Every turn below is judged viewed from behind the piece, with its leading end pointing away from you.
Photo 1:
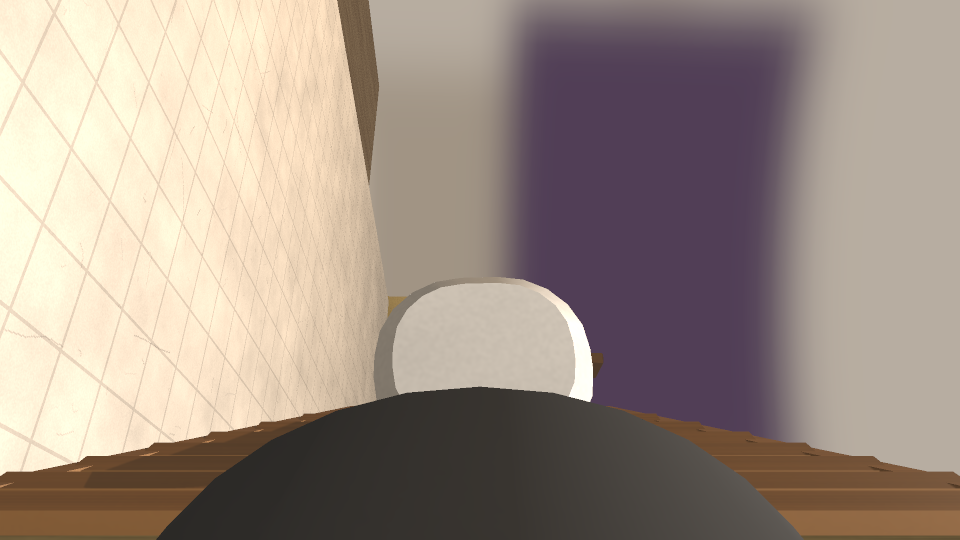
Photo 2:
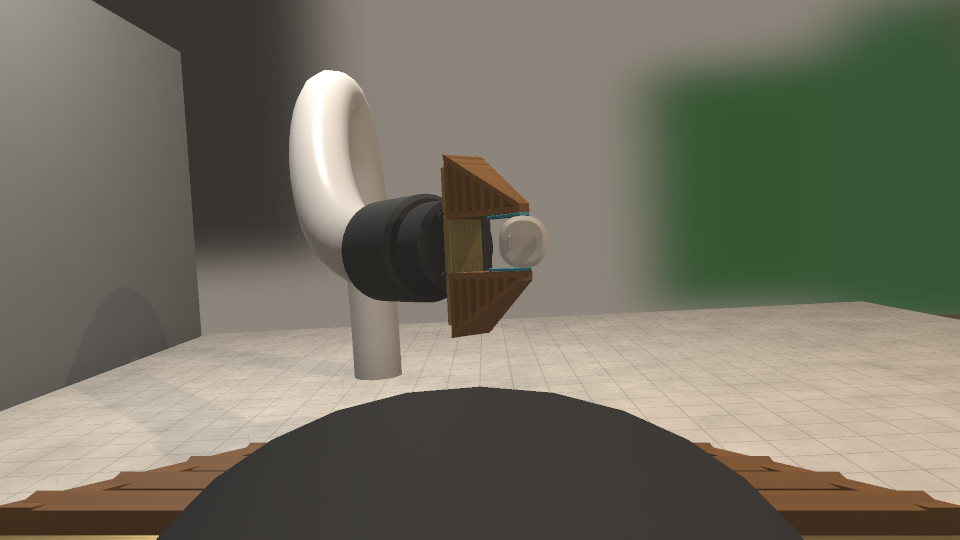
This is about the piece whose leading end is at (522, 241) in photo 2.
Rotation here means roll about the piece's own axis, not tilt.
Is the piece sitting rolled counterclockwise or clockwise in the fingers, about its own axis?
Counterclockwise
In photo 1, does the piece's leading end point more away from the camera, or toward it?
Away
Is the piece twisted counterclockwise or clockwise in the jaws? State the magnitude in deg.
Counterclockwise, 2°
